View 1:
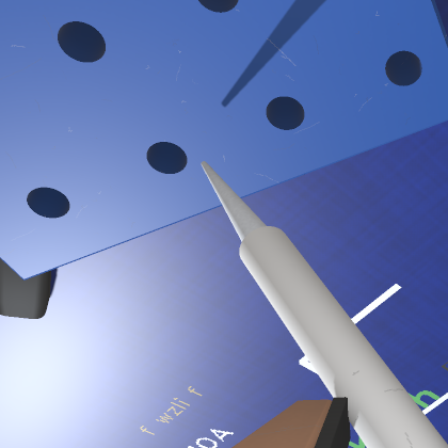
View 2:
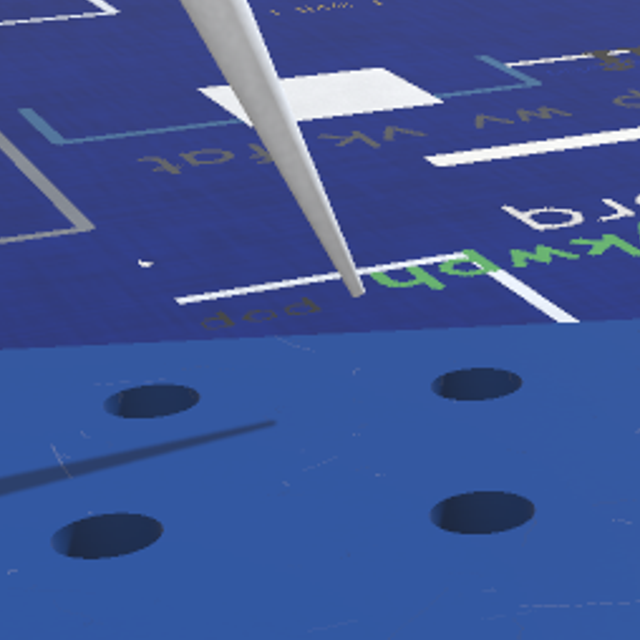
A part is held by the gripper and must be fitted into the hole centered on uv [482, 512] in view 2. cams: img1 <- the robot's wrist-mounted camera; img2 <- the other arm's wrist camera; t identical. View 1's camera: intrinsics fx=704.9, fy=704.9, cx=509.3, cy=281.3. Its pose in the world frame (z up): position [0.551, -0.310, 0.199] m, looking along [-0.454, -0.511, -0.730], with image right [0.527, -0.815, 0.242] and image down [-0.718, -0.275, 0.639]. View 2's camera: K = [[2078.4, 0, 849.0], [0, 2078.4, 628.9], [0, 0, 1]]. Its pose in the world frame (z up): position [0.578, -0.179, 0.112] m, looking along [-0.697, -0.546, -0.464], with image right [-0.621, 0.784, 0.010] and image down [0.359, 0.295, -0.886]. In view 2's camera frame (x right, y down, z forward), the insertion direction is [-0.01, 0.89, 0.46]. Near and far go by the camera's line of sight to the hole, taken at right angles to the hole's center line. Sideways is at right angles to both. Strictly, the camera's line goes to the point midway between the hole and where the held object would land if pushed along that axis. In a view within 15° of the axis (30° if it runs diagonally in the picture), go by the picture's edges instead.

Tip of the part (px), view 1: (203, 163)
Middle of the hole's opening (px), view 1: (81, 42)
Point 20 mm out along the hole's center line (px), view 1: (60, 84)
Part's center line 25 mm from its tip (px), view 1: (243, 218)
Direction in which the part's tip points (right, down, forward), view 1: [-0.58, -0.54, 0.61]
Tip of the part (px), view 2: (359, 294)
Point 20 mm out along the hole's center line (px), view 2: (463, 277)
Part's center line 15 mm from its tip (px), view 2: (283, 140)
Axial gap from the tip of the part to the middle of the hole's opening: 9 mm
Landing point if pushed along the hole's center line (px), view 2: (369, 389)
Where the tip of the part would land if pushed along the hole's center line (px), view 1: (206, 143)

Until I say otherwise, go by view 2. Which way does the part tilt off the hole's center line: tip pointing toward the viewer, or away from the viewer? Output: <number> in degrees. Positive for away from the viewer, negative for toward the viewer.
-7

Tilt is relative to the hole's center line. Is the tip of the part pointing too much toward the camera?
Yes

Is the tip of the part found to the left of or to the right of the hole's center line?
Left

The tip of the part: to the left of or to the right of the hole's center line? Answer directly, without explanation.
Left

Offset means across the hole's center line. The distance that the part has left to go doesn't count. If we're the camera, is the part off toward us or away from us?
away from us

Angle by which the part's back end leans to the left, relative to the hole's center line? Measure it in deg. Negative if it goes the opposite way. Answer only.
20

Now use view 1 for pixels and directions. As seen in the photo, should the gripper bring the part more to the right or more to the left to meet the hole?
It should bring it more to the left.

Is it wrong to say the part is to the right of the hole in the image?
No
